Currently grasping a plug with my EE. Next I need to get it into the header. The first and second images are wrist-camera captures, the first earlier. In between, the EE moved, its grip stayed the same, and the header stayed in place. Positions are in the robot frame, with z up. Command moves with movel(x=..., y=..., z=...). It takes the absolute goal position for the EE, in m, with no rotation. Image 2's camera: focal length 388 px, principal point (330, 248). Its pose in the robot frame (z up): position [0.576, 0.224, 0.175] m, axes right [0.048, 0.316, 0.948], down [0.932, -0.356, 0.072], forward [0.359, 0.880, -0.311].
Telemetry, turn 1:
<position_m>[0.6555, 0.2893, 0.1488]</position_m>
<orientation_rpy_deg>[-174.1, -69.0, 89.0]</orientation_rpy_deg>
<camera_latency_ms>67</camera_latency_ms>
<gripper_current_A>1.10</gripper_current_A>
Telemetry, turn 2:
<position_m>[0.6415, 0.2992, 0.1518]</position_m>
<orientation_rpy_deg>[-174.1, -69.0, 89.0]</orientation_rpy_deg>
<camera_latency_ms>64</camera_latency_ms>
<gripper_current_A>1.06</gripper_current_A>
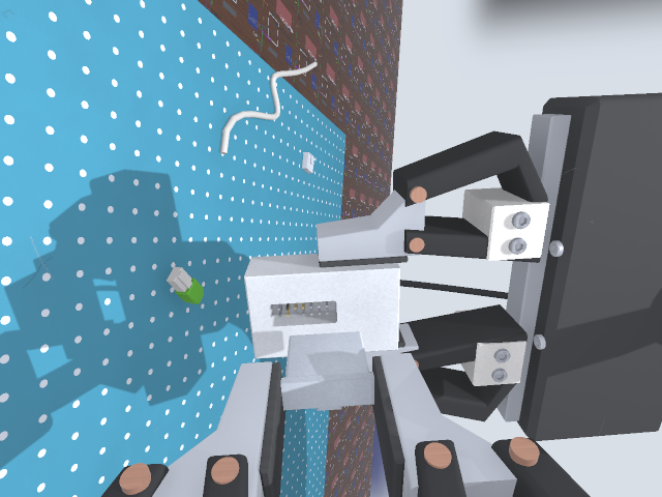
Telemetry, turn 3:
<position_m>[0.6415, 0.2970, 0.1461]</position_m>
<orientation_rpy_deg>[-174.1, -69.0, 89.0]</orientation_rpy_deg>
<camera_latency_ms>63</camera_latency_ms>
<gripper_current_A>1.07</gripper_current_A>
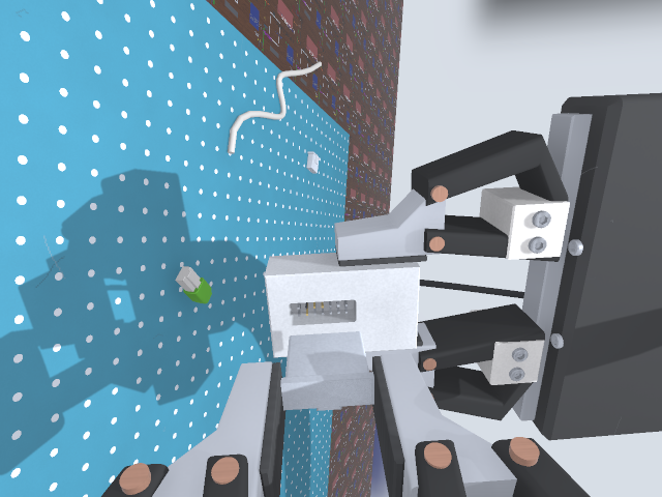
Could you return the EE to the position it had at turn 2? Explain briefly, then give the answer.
Now at [0.6415, 0.2970, 0.1461]
Move by [0.0000, 0.0022, 0.0057]
x: 0.6415 + 0.0000 = 0.6415
y: 0.2970 + 0.0022 = 0.2992
z: 0.1461 + 0.0057 = 0.1518
Answer: movel(x=0.6415, y=0.2992, z=0.1518)
